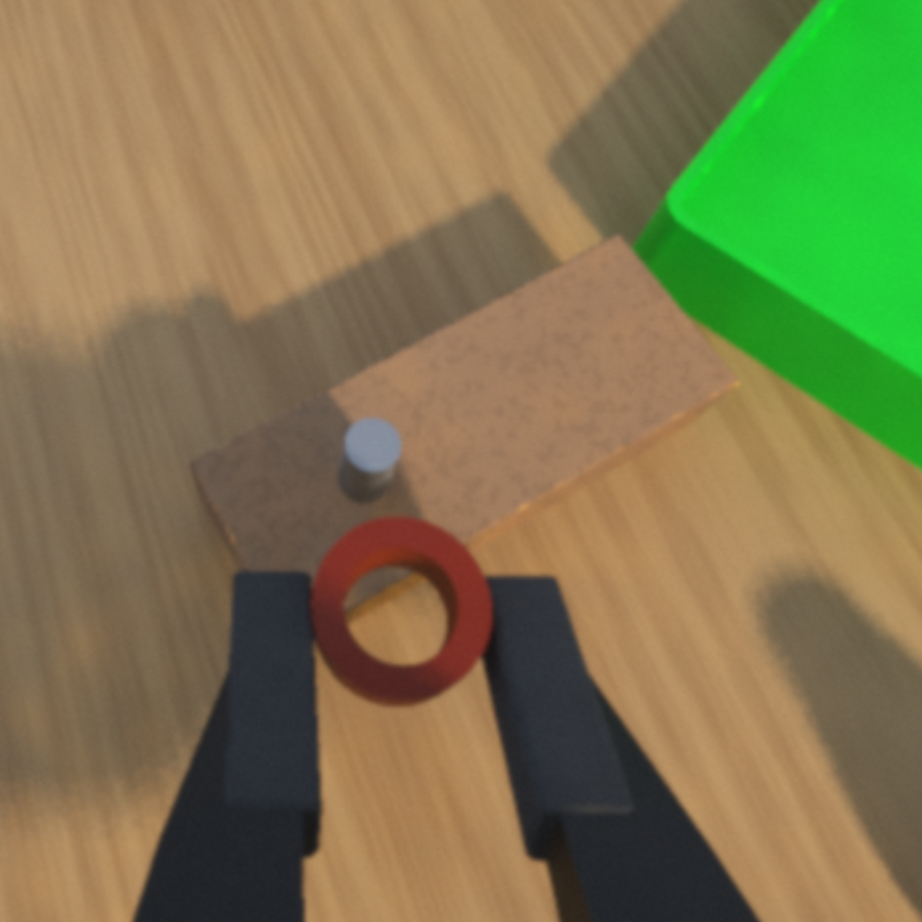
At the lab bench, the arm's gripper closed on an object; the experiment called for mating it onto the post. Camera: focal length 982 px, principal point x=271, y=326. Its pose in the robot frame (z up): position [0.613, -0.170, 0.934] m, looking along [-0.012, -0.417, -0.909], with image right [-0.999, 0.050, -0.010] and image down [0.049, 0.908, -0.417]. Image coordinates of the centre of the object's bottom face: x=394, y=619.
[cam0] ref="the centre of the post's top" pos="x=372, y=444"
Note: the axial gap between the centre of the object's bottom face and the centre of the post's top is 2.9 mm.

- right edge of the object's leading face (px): x=476, y=619
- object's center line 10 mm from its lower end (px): x=399, y=608
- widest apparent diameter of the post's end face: 57 px
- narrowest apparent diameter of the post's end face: 53 px
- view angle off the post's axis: 19 deg
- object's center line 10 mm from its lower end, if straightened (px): x=402, y=608
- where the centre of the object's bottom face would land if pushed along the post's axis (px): x=391, y=622
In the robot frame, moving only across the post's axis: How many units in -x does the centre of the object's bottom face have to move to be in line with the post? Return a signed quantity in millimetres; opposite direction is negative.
-0.2
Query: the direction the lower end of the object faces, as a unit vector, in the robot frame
[-0.04, 0.00, -1.00]
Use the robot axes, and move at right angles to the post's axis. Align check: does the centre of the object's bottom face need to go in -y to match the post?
yes
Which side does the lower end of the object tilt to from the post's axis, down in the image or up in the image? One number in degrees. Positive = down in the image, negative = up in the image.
0
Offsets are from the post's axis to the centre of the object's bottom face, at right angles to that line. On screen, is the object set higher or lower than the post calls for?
lower
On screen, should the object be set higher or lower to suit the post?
higher
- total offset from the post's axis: 25.8 mm
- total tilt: 2 deg
